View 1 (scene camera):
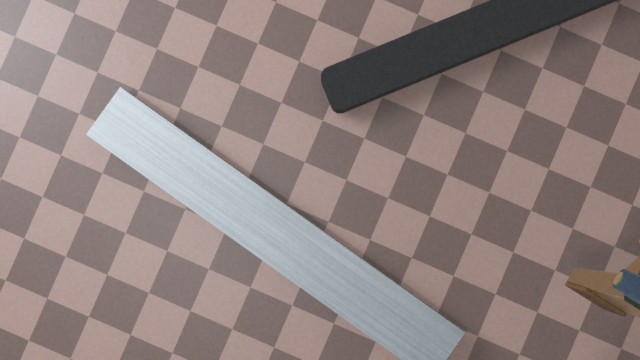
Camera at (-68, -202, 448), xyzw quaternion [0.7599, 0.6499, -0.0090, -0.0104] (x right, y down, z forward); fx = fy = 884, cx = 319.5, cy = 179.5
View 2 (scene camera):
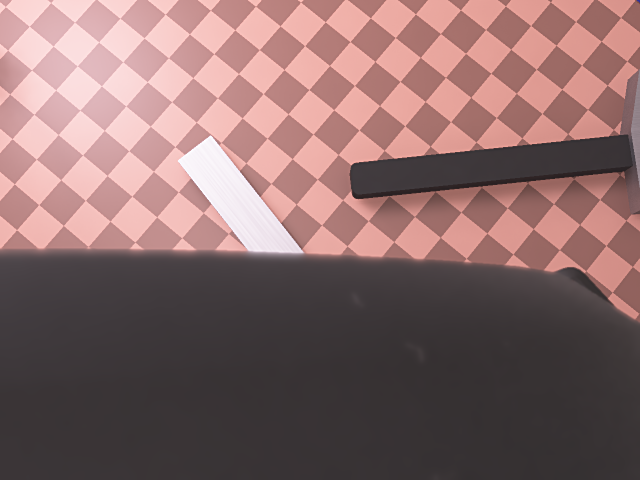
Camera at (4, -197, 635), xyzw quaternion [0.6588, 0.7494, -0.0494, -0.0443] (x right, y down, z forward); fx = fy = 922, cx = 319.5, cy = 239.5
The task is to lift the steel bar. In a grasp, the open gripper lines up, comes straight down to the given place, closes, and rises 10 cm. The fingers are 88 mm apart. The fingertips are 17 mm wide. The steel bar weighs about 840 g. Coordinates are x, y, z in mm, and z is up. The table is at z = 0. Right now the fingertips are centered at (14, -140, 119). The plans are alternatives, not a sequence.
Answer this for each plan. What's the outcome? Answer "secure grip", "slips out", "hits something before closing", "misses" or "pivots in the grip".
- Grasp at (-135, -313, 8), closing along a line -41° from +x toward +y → misses
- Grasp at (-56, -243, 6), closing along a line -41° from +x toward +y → secure grip
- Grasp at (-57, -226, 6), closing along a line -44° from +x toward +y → secure grip
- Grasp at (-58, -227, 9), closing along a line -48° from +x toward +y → secure grip
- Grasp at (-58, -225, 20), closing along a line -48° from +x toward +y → misses
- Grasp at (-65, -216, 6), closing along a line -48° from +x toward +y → secure grip
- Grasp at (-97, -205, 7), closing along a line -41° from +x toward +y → hits something before closing
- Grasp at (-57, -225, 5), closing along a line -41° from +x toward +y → secure grip
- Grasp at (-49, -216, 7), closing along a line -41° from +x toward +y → secure grip
